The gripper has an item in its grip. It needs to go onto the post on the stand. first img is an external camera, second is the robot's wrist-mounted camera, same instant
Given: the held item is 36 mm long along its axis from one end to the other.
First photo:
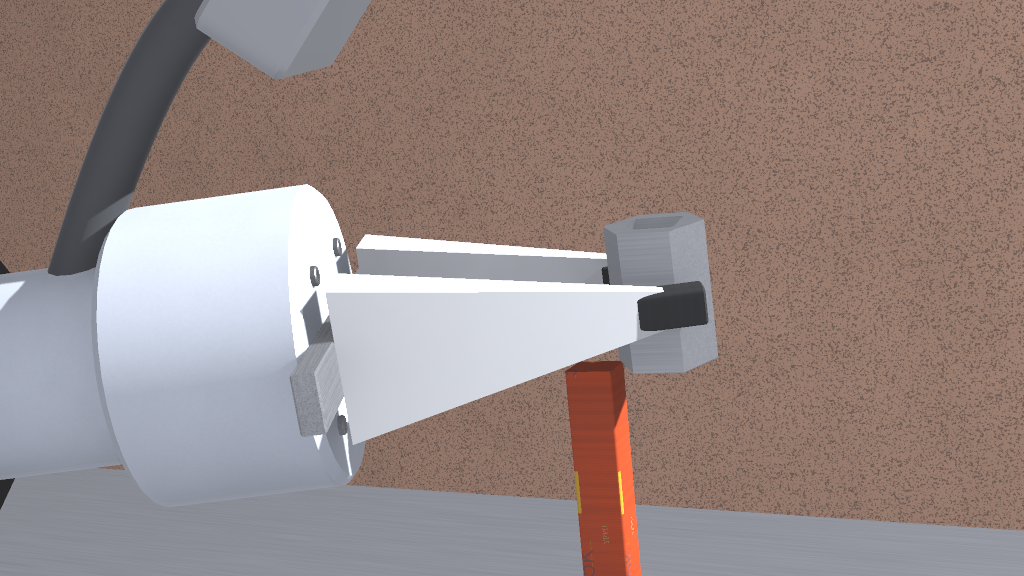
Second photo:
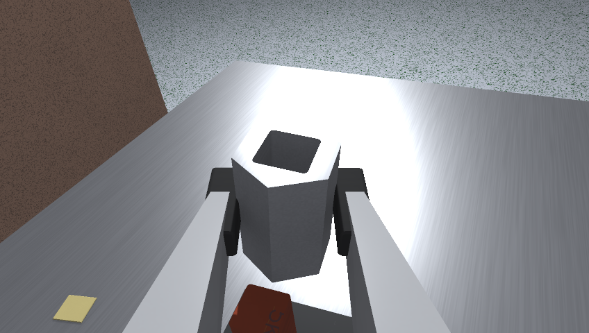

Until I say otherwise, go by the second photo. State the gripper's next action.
Tilt the item's upper end 5° left and 4° farther from the camera, pivoting on its bottom. Move the item 10.8 mm left and 17.2 mm closer to the camera. Then slide it straight on.
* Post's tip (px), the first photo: (594, 366)
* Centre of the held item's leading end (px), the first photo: (668, 359)
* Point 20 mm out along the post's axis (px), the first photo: (587, 292)
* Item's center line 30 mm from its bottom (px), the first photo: (655, 246)
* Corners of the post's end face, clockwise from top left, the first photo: (564, 372), (579, 361), (624, 360), (610, 371)
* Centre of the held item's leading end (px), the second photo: (287, 245)
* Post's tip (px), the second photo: (260, 309)
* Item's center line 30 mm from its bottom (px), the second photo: (287, 170)
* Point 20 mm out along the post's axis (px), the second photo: (247, 262)
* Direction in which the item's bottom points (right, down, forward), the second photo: [-0.01, 0.75, 0.66]
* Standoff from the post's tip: 1.6 mm
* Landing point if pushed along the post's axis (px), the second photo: (287, 249)
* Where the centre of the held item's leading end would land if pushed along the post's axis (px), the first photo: (668, 365)
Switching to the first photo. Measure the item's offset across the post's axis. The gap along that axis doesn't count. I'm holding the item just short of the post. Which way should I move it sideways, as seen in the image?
Left.
